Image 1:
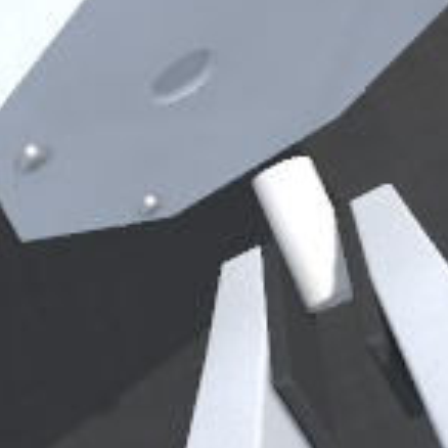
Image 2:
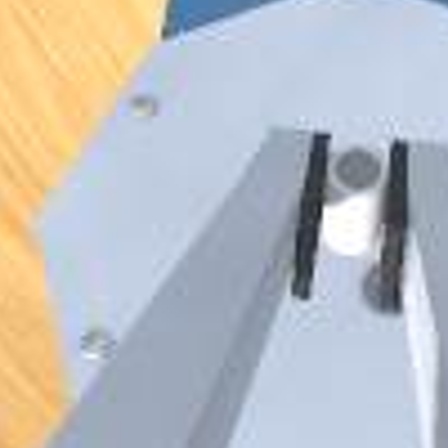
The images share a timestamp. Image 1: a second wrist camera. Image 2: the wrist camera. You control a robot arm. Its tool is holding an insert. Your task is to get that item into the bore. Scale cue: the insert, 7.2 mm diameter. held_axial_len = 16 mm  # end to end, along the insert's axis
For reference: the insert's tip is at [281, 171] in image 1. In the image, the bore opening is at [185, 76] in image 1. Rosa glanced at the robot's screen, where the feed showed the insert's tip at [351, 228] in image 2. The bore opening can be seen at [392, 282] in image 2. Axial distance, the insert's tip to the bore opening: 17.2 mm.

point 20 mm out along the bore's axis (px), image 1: [278, 206]
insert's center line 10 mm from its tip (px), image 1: [317, 252]
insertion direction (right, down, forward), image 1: [-0.53, -0.72, 0.44]
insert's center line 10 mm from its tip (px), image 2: [355, 191]
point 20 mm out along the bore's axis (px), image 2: [370, 213]
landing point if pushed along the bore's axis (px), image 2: [372, 286]
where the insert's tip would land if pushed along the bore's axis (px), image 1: [200, 61]
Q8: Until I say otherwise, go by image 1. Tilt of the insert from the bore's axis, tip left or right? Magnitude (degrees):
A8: 12° right
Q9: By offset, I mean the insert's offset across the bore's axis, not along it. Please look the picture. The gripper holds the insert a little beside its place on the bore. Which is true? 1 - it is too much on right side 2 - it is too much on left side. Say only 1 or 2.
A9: 1
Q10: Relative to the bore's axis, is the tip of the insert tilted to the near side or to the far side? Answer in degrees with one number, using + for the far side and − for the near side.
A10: -2
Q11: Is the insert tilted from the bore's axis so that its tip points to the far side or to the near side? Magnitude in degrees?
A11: 2° to the near side
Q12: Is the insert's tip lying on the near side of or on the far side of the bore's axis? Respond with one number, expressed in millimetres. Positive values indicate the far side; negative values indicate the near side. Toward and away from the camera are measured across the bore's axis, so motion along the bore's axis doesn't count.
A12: -1
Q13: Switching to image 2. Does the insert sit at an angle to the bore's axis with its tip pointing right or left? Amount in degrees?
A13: 11° left
